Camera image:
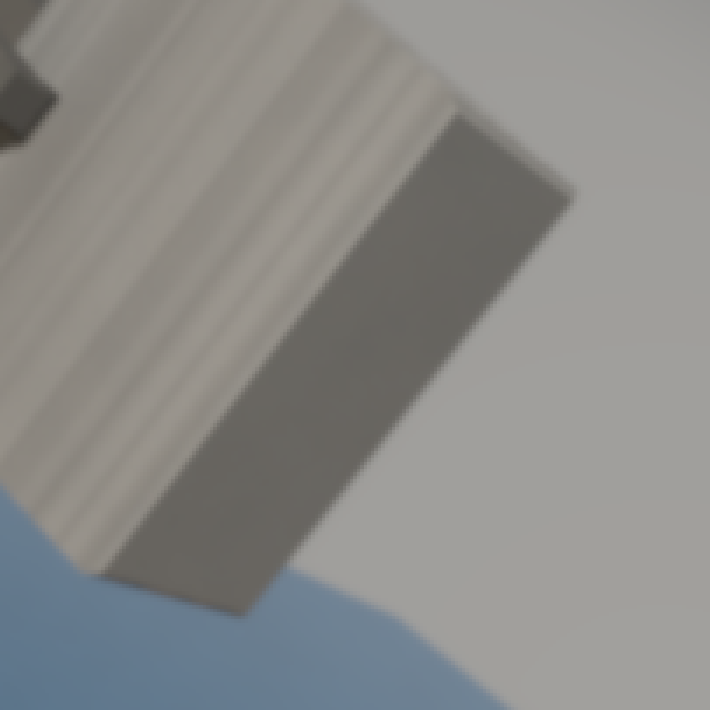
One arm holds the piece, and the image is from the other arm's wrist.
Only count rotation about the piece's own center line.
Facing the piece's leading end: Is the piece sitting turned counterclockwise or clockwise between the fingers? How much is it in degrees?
counterclockwise, 5 degrees
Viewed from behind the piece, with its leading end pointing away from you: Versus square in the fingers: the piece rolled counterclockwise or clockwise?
clockwise
